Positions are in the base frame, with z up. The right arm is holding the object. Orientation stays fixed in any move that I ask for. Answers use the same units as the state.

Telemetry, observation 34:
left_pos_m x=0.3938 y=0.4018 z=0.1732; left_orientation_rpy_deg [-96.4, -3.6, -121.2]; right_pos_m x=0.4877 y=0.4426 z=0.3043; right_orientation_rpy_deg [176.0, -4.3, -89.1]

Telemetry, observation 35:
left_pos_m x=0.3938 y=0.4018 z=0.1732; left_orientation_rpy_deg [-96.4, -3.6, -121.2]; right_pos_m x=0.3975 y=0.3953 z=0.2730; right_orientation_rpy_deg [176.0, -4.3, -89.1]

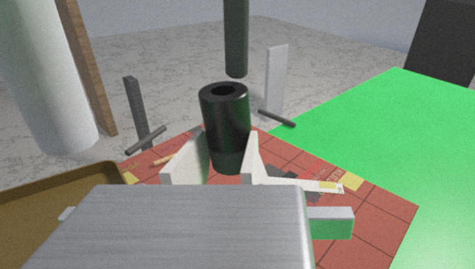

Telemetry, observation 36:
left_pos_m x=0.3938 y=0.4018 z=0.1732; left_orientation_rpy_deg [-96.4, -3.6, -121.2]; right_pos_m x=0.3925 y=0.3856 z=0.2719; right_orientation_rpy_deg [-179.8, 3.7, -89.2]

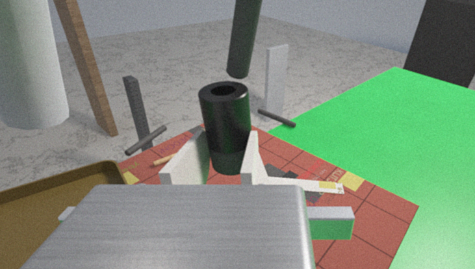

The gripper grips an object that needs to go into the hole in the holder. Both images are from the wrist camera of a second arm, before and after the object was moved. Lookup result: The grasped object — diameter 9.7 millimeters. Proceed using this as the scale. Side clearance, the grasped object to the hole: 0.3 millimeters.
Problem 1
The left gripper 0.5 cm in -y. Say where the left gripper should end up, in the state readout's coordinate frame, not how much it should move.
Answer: x=0.3938 y=0.3968 z=0.1732
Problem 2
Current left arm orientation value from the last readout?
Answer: [-96.4, -3.6, -121.2]
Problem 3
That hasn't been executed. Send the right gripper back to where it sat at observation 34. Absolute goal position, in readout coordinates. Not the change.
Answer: x=0.4877 y=0.4426 z=0.3043
